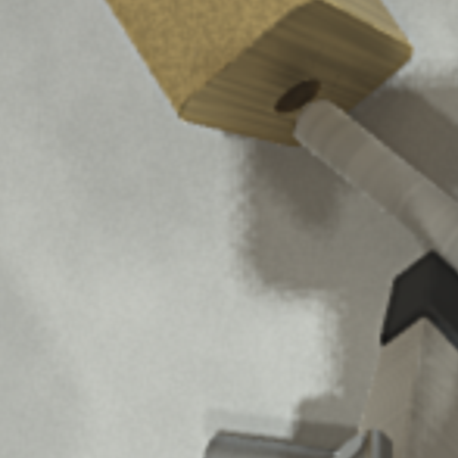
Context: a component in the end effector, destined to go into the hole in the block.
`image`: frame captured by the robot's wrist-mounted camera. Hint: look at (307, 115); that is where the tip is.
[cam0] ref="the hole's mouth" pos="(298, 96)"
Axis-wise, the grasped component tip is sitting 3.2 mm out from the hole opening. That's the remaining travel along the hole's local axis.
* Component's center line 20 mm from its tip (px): (398, 188)
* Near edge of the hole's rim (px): (291, 87)
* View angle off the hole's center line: 66.2°
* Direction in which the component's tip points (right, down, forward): [-0.75, -0.61, 0.25]
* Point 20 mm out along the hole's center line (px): (364, 196)
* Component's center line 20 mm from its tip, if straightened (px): (373, 216)
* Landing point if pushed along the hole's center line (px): (296, 99)
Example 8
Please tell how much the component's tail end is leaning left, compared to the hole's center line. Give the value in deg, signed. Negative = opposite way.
-16.0
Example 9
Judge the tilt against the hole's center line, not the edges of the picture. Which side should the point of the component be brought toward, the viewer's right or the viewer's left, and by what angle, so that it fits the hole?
The viewer's right, 16.0°
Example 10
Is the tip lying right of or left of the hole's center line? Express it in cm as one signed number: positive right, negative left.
-0.04
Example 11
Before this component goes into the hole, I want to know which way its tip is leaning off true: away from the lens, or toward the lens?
Away from the lens
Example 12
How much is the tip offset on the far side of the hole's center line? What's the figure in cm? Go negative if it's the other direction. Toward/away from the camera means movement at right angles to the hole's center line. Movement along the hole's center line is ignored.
0.07
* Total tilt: 17.2°
